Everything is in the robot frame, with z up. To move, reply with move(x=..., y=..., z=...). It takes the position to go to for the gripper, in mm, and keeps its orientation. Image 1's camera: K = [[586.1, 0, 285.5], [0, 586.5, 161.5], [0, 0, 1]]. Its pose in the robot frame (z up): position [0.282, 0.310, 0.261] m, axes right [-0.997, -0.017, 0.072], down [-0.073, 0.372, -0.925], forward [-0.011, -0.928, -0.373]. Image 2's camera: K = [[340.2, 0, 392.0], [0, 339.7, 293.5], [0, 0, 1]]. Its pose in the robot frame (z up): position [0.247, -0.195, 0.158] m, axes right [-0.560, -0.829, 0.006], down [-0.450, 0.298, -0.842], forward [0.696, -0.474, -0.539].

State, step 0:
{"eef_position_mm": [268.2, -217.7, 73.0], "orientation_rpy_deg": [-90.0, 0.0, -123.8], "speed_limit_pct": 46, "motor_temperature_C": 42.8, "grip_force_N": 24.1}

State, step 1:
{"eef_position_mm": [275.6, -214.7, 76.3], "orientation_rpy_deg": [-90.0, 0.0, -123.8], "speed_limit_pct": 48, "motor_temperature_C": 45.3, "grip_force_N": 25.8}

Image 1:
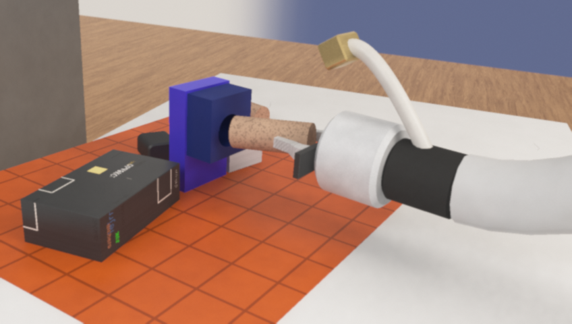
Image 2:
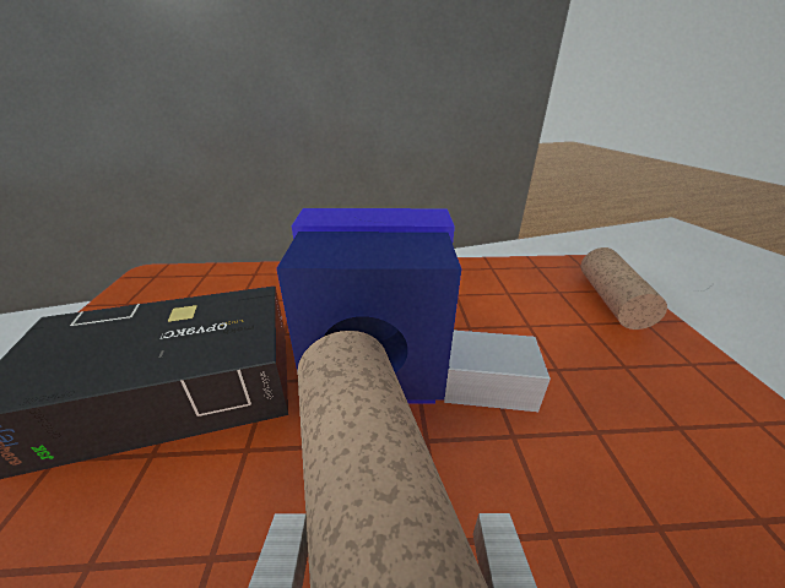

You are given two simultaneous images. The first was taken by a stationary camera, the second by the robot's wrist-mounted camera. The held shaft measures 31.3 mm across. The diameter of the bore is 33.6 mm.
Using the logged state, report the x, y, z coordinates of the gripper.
[275.6, -214.7, 76.3]
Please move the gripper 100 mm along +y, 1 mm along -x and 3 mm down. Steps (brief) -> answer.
Now at [275.6, -214.7, 76.3]
Move by [-1.0, 100.0, -3.0]
x: 275.6 - 1.0 = 274.6
y: -214.7 + 100.0 = -114.7
z: 76.3 - 3.0 = 73.3
Final answer: move(x=274.6, y=-114.7, z=73.3)
